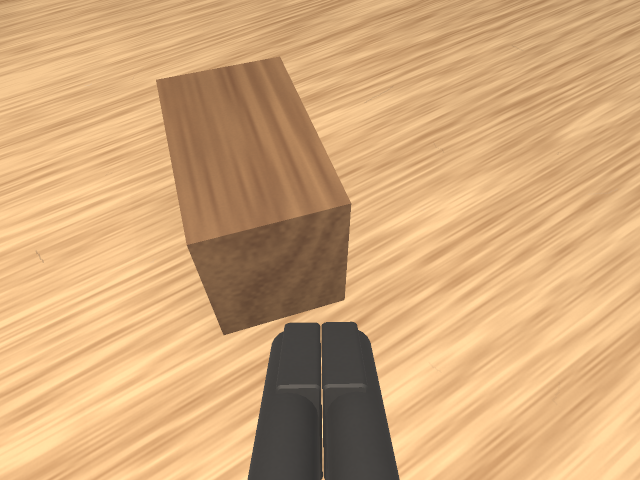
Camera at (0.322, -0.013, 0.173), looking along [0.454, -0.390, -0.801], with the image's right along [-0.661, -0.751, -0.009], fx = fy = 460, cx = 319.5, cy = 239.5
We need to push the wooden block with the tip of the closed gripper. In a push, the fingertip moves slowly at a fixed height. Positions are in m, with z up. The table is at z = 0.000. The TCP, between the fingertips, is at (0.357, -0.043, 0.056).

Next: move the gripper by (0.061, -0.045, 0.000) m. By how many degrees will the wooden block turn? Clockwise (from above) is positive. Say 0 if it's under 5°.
-11
